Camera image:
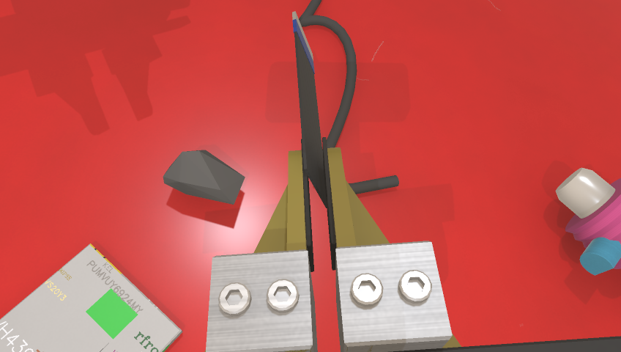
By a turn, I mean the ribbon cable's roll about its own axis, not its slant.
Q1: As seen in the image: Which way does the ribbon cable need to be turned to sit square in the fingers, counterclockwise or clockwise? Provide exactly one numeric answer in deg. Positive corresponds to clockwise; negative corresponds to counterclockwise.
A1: 15
